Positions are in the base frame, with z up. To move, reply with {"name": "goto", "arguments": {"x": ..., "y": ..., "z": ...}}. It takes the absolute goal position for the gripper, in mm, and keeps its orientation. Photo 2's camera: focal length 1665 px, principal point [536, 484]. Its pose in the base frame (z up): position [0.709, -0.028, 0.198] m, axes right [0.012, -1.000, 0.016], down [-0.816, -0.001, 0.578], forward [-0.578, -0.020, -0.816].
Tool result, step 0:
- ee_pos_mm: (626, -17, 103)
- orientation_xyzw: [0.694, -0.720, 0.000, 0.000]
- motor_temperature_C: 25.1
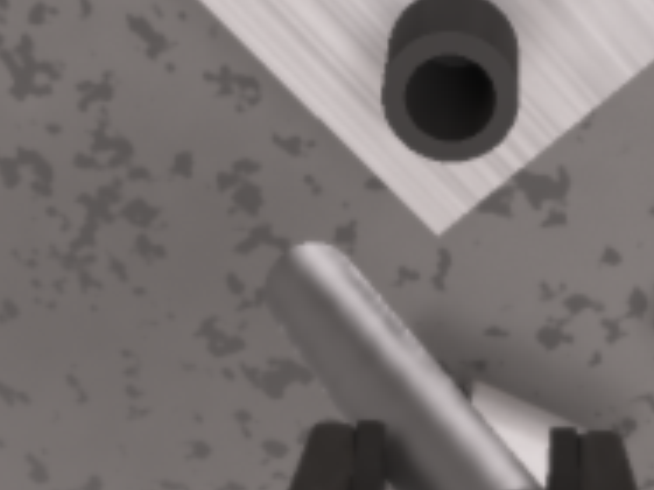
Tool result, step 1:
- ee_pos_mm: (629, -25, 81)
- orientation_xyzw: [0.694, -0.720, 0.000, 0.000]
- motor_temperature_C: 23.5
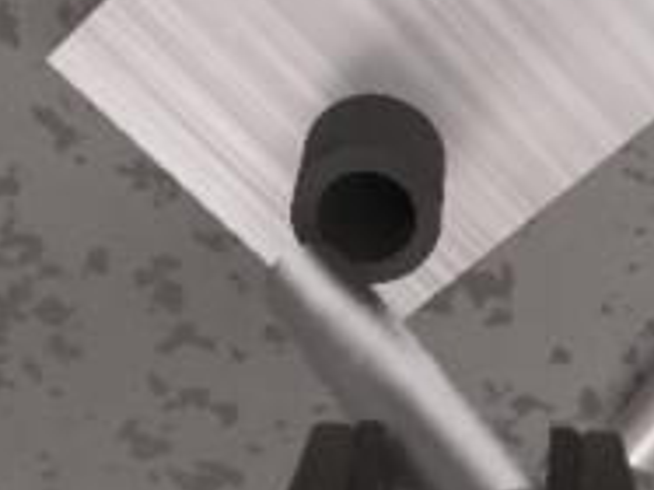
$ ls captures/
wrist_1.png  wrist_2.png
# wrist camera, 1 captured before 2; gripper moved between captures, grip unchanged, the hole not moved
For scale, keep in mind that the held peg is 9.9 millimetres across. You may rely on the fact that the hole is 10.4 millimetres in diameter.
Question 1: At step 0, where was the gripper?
(626, -17, 103)
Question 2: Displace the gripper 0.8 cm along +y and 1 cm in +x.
{"name": "goto", "arguments": {"x": 639, "y": -17, "z": 81}}
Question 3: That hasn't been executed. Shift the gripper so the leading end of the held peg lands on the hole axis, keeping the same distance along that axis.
{"name": "goto", "arguments": {"x": 635, "y": -31, "z": 81}}
